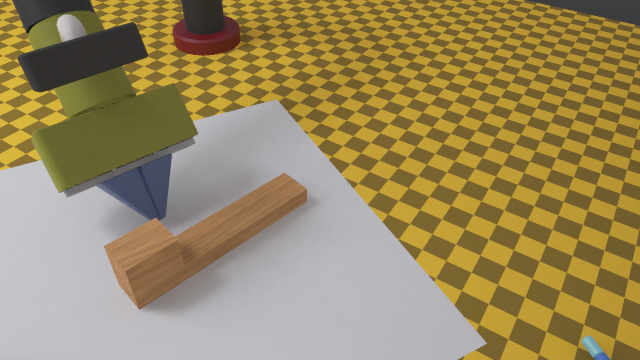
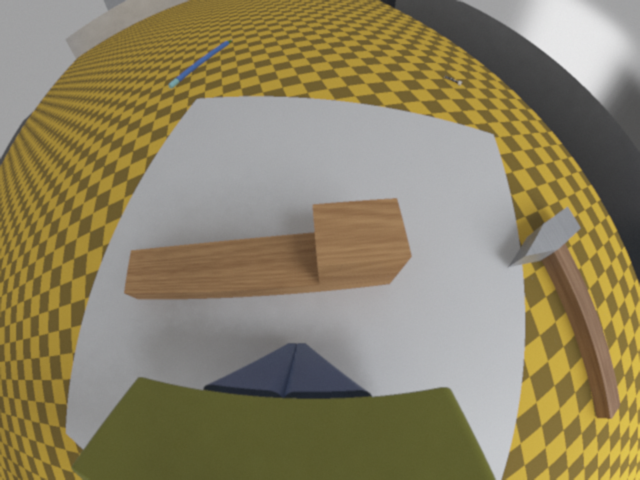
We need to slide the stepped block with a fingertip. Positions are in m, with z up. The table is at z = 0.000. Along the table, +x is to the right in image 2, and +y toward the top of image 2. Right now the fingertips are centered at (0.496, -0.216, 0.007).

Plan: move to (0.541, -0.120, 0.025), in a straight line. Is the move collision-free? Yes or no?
No

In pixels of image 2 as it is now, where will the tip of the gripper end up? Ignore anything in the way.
(376, 174)
